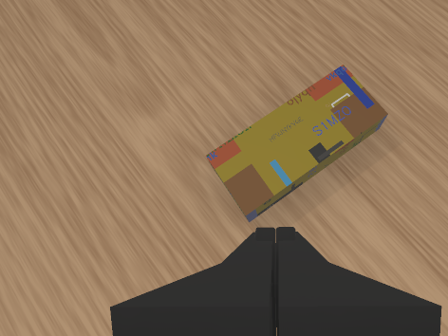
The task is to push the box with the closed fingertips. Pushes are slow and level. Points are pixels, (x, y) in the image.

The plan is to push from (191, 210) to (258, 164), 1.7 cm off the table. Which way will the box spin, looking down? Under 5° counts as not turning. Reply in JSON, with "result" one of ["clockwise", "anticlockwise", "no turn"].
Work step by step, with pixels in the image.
In the image, it goes mostly right.
The center of mass is at (297, 141).
The push's line passes through the center of mass.
Pushing right, through the center of mass, slides it with almost no turn.
Answer: {"result": "no turn"}
